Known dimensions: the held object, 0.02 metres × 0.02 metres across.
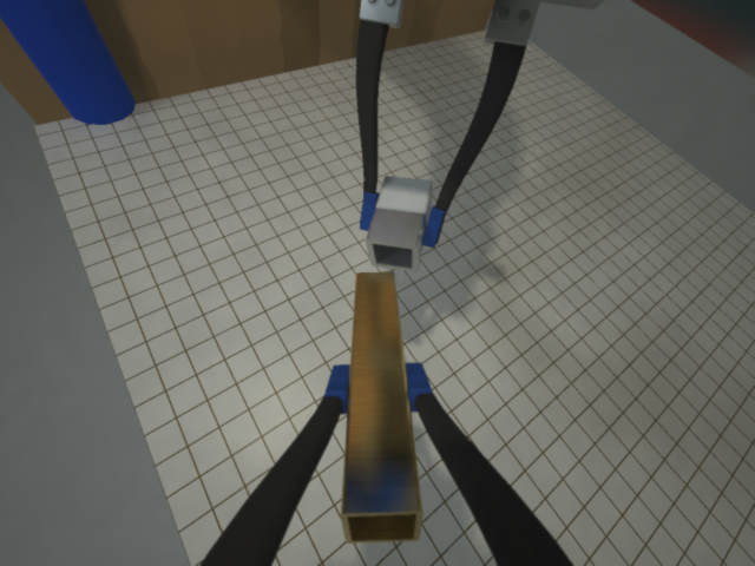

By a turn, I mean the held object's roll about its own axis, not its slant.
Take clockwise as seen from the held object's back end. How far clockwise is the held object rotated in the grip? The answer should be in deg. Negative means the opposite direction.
0
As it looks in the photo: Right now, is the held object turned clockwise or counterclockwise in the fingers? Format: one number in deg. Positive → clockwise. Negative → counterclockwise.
0
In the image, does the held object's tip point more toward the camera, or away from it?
away
